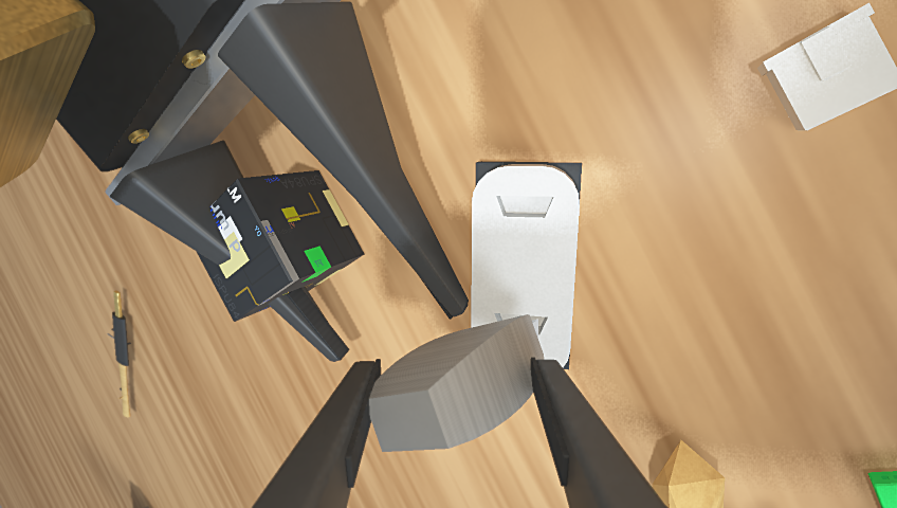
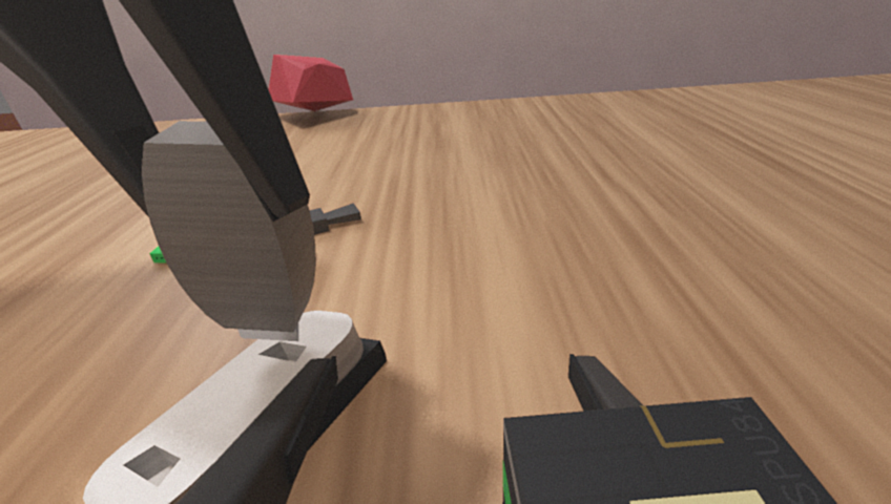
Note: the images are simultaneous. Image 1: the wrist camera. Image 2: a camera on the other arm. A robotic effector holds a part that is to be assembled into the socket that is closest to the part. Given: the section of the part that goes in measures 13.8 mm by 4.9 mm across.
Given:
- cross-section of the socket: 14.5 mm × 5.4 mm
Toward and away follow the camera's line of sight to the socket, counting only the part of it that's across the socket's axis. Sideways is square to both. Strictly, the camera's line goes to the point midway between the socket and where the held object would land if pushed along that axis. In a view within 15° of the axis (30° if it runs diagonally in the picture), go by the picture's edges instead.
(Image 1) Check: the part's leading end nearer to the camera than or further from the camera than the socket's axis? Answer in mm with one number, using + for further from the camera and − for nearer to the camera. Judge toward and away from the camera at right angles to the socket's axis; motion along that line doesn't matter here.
0

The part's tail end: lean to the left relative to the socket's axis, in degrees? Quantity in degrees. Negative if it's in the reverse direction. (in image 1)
19

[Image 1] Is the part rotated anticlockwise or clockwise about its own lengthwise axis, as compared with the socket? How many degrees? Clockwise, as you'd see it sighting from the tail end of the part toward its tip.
24 deg anticlockwise
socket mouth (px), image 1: (520, 324)
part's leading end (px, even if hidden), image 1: (518, 332)
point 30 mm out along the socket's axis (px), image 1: (508, 381)
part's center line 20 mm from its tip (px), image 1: (482, 361)
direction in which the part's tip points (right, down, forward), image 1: [0.54, -0.17, 0.82]
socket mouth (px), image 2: (284, 350)
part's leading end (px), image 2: (274, 332)
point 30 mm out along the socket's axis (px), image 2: (225, 239)
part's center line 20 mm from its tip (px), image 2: (251, 264)
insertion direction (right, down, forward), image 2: [0.27, 0.88, 0.40]
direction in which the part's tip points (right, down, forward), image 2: [0.01, 0.81, 0.59]
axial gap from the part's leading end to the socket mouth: 6 mm
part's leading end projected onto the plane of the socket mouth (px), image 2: (284, 351)
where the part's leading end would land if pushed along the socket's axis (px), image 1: (520, 324)
